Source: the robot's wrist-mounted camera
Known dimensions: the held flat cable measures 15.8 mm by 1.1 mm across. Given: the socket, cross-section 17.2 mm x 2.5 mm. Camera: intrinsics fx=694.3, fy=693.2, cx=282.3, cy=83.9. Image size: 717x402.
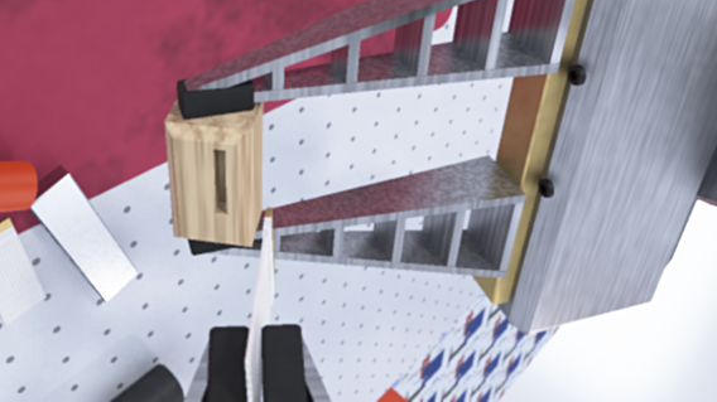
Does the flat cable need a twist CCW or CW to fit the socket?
It needs a 4.7° twist CW.
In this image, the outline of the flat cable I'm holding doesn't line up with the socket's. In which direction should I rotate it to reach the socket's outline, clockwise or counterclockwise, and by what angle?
Clockwise, 4.7°.
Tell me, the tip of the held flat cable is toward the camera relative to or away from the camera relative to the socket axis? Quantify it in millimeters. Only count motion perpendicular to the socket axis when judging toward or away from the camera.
3 mm away
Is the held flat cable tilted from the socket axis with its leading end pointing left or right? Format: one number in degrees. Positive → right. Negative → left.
-3.0
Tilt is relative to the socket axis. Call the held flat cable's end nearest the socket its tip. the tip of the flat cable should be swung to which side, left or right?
right
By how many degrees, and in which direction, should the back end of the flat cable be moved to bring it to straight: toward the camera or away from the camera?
12.5°, away from the camera
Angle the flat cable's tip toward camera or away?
toward
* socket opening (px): (220, 183)
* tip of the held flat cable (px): (270, 242)
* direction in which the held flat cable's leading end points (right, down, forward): [0.05, -0.32, 0.94]
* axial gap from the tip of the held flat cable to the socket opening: 10 mm
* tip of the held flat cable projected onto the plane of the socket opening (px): (278, 211)
